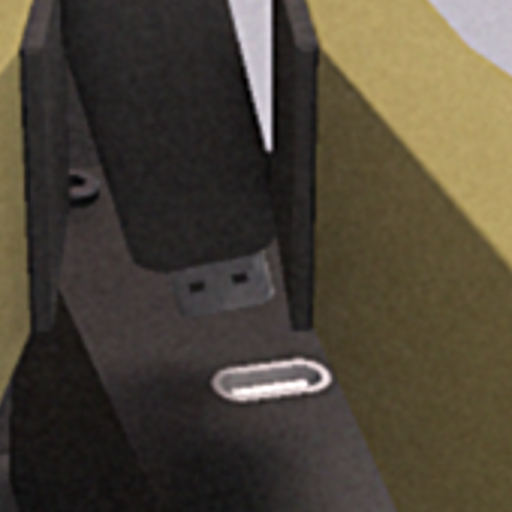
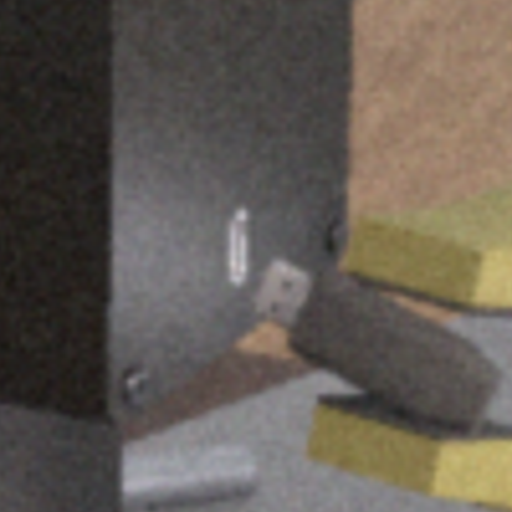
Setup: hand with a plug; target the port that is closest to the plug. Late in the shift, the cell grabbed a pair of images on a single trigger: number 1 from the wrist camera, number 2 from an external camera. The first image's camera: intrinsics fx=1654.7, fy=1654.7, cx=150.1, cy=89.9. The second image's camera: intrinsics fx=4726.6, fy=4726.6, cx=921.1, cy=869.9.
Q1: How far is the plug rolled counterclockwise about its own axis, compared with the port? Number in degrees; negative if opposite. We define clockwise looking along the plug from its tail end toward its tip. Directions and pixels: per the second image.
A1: -17

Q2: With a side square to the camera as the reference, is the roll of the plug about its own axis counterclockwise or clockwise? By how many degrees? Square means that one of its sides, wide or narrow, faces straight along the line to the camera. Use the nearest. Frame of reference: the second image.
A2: Can't tell exactly from this view: somewhere between 6° counterclockwise and 46° counterclockwise. I'd look again from closer, or from another side.

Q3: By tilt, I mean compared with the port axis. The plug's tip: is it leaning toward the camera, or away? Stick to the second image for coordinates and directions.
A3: toward

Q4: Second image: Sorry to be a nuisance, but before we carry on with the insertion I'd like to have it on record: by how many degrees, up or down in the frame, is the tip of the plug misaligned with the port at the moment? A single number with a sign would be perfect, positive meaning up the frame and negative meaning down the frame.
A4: +17°

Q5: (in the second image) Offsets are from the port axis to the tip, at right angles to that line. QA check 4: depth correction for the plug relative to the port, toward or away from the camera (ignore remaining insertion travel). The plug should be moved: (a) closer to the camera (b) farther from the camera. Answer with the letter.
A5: b

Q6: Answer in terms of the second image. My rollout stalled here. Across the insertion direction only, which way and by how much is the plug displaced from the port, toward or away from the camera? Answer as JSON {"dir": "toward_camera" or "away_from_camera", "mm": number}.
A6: {"dir": "toward_camera", "mm": 2.7}

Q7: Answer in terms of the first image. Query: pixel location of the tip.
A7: [226, 303]

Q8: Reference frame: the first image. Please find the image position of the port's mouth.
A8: [271, 380]

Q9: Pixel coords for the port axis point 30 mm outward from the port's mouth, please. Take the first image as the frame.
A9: [305, 56]

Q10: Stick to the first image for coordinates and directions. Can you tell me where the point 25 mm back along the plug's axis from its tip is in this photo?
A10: [155, 57]

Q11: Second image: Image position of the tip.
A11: [262, 284]

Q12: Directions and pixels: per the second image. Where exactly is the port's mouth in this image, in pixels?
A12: [239, 247]

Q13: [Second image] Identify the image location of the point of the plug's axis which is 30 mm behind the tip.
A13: [453, 385]

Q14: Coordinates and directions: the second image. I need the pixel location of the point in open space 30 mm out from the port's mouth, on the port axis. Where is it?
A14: [440, 286]

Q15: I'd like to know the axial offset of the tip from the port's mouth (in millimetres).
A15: 5.5 mm

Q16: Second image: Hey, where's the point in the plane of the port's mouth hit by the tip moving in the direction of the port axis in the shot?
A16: [225, 277]

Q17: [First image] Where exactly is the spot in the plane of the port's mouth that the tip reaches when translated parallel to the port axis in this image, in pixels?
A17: [221, 357]

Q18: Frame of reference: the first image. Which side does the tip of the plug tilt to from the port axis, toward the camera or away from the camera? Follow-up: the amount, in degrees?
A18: away, 9°

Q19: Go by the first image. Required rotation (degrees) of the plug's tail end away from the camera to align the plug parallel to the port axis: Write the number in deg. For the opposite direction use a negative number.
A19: 9
